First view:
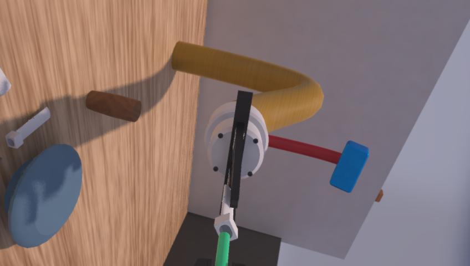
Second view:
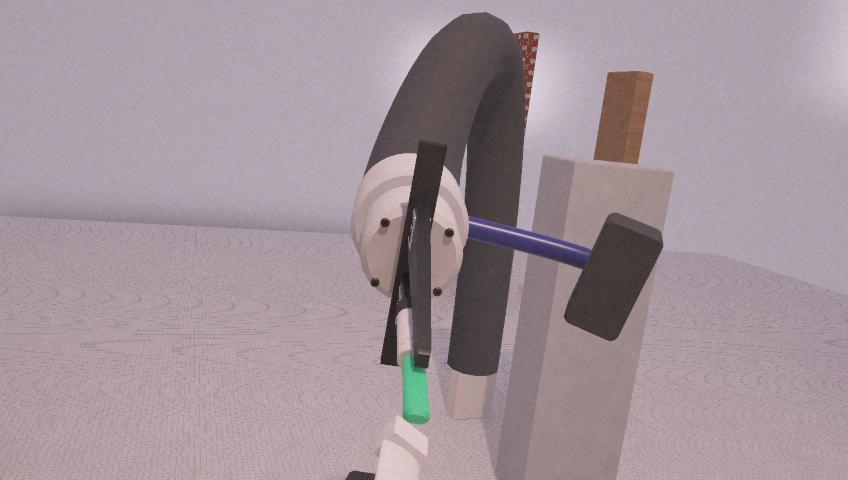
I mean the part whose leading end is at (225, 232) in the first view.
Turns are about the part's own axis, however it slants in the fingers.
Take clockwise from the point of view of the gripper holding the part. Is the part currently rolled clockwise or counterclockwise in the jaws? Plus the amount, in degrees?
clockwise, 31 degrees
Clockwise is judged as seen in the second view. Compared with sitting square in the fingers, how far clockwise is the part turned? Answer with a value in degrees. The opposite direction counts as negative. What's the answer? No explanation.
31
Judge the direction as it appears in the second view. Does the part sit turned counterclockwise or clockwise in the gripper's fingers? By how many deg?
clockwise, 31 degrees
